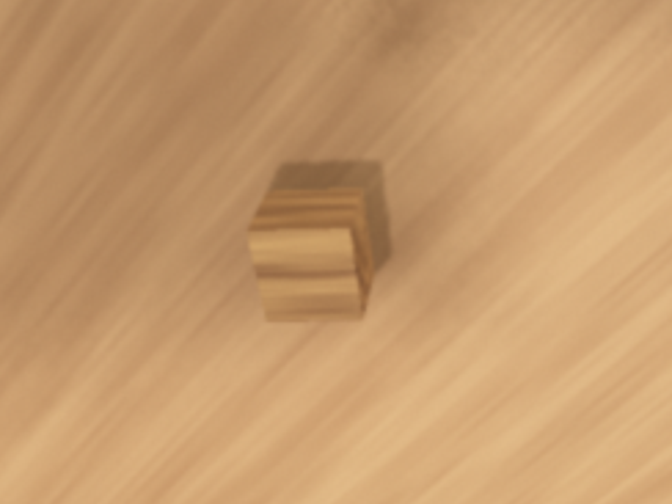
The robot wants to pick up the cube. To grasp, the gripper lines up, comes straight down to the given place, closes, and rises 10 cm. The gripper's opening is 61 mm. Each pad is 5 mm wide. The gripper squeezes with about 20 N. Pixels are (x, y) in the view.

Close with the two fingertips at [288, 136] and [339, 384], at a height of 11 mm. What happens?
It's held firmly, and lifts cleanly.
